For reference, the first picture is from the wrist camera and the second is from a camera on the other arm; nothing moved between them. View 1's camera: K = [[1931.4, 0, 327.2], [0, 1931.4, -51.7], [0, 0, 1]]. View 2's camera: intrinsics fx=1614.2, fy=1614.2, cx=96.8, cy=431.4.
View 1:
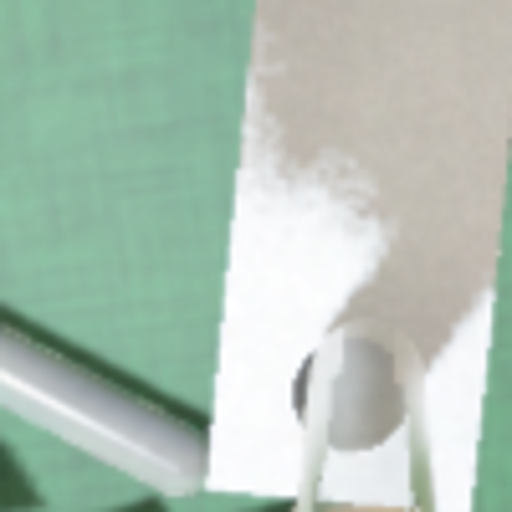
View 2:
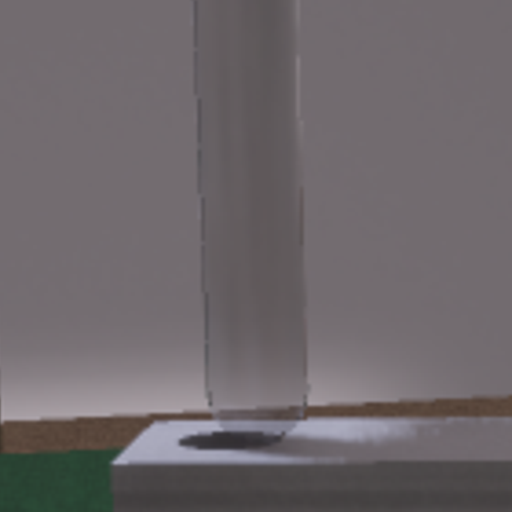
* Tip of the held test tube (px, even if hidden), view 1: [367, 362]
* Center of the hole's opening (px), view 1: [350, 394]
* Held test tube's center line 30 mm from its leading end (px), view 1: [366, 465]
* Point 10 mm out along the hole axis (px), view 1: [351, 427]
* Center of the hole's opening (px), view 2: [229, 440]
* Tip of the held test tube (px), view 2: [259, 440]
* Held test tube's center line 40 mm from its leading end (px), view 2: [247, 81]
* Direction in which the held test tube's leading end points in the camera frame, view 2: [0.05, 0.99, 0.15]
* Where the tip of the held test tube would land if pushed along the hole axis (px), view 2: [259, 442]
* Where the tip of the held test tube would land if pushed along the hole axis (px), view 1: [367, 362]
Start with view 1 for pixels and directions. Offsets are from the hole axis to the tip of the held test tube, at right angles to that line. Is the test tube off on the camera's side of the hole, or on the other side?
the camera's side
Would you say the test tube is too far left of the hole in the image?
No
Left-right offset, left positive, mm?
-1.8 mm
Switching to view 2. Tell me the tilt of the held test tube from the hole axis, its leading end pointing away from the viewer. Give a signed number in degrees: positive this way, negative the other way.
-1
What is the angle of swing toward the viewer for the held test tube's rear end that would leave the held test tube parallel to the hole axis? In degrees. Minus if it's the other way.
+1
